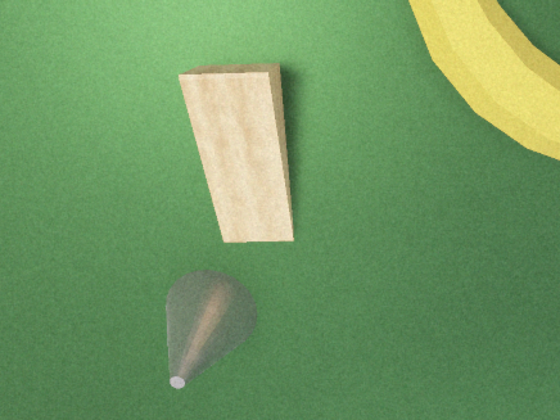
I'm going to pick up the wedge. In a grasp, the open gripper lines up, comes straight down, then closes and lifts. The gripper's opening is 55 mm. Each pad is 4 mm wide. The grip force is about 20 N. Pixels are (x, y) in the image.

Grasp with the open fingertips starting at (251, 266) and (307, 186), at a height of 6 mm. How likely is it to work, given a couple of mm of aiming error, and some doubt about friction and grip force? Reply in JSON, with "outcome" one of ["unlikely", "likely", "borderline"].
{"outcome": "unlikely"}
